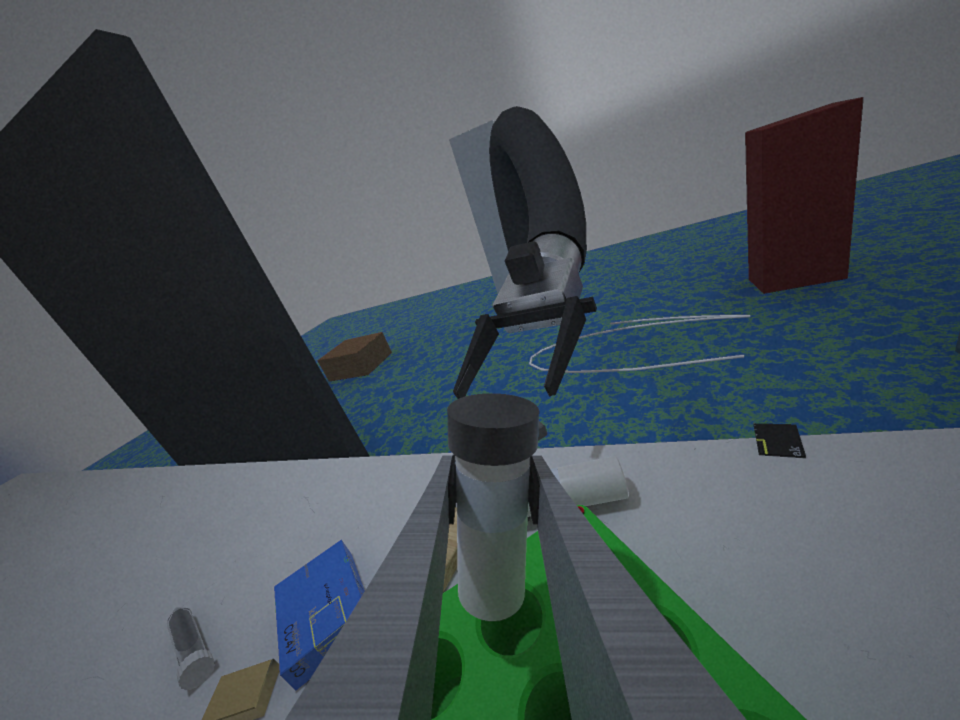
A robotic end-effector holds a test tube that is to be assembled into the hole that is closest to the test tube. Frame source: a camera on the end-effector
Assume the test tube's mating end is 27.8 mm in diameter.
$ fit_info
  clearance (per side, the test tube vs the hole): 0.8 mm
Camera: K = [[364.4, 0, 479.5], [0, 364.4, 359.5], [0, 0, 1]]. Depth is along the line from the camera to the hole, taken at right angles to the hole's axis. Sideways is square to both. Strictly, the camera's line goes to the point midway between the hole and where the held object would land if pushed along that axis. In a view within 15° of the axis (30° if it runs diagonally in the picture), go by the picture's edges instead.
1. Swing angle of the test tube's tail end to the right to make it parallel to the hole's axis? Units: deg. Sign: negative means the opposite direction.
-21

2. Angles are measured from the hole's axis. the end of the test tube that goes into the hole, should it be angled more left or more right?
right

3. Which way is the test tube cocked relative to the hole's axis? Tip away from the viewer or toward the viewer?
Toward

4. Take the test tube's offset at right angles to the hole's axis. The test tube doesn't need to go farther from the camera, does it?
Yes, it does.

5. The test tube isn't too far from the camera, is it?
No, it isn't.

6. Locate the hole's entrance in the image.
(509, 615)

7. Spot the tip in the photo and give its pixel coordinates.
(491, 591)

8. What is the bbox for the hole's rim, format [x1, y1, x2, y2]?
[479, 583, 541, 652]

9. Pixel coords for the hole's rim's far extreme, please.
(496, 589)

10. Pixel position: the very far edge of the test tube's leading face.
(480, 569)

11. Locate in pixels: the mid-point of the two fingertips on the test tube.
(491, 471)

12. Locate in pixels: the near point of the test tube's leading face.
(504, 617)

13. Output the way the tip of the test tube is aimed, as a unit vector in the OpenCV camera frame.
[0.00, 0.97, 0.25]

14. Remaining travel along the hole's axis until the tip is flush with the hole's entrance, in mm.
25 mm

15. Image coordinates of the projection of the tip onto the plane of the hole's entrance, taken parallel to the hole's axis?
(508, 626)

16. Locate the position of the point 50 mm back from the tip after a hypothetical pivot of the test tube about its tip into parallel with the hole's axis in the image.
(449, 508)

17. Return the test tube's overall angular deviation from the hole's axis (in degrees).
21°
